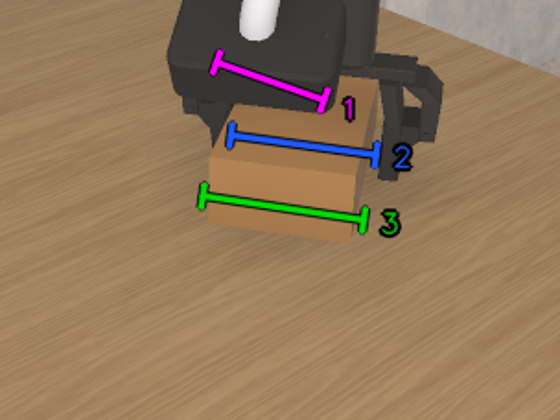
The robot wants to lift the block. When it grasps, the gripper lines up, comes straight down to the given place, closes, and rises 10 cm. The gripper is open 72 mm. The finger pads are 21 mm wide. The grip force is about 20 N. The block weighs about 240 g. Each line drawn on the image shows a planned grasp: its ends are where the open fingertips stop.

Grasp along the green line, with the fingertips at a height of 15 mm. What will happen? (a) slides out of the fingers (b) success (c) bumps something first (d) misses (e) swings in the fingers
b
